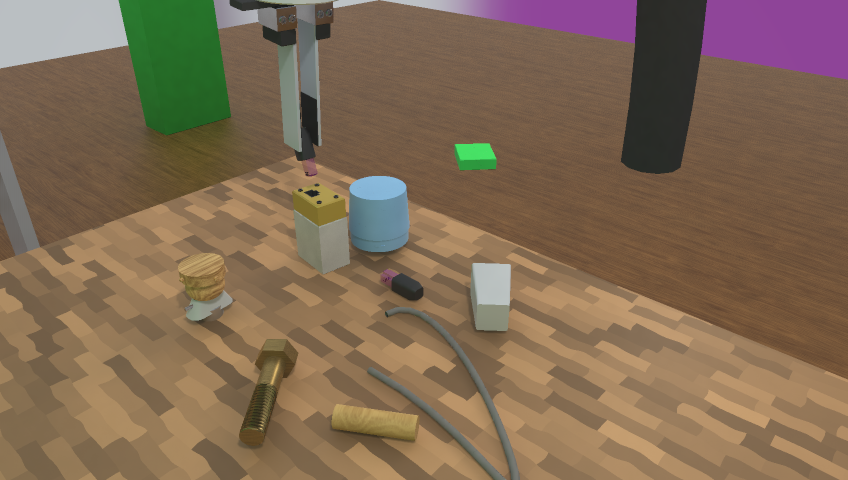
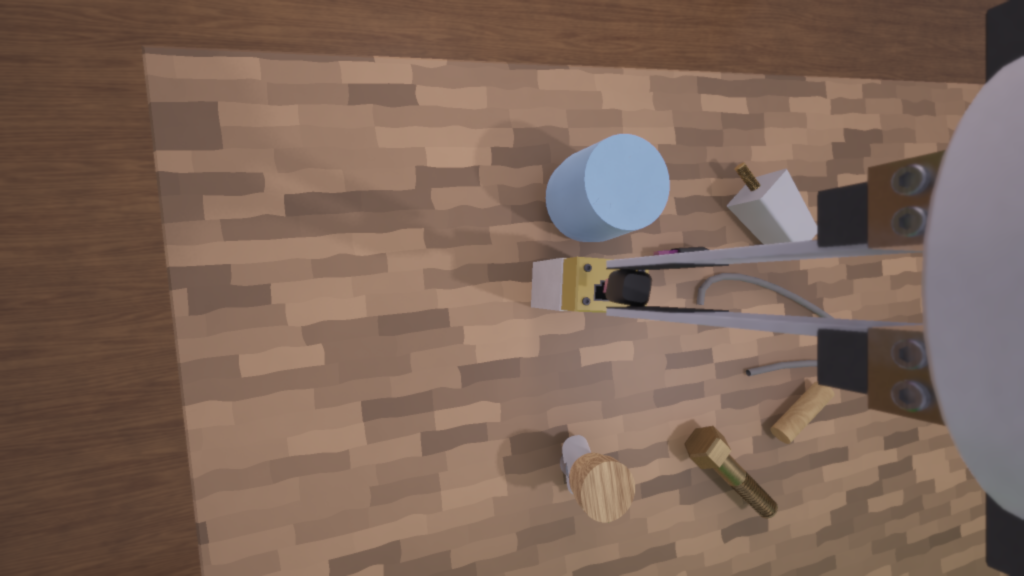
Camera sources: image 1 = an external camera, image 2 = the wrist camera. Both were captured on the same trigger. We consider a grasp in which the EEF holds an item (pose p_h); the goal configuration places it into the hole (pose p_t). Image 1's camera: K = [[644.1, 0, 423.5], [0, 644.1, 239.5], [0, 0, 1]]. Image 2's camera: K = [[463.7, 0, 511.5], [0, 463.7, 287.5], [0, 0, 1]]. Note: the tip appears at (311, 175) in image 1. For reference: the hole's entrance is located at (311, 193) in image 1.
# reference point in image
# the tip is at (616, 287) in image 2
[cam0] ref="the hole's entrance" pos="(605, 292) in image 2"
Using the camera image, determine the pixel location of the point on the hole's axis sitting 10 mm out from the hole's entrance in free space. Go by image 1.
(310, 183)
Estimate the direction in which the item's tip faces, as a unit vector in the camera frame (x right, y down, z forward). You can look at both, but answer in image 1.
[0.22, 0.94, 0.27]
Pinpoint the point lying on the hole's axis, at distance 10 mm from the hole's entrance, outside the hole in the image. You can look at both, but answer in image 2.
(615, 293)
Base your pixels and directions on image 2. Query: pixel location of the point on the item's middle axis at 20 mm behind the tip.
(625, 287)
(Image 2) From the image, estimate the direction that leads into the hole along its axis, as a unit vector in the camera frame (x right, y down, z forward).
[-0.29, 0.00, 0.96]
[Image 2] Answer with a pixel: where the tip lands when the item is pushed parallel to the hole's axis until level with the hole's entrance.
(601, 287)
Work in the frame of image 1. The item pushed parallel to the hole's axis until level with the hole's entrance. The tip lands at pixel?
(312, 191)
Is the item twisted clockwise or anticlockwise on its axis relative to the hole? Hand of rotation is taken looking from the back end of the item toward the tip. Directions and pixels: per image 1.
Clockwise
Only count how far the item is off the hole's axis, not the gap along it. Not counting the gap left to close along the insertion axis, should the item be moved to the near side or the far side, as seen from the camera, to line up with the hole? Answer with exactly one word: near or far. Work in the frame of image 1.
near
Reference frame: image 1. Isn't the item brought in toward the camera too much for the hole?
No
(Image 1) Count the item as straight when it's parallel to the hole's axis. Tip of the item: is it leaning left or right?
Right.
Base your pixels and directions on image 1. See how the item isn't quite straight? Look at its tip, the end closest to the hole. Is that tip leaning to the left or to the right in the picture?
Right
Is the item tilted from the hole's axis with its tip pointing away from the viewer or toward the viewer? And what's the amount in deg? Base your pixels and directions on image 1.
Toward, 16 degrees
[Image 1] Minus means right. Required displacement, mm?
1.0 mm
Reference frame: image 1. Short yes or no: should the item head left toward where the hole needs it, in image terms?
Yes
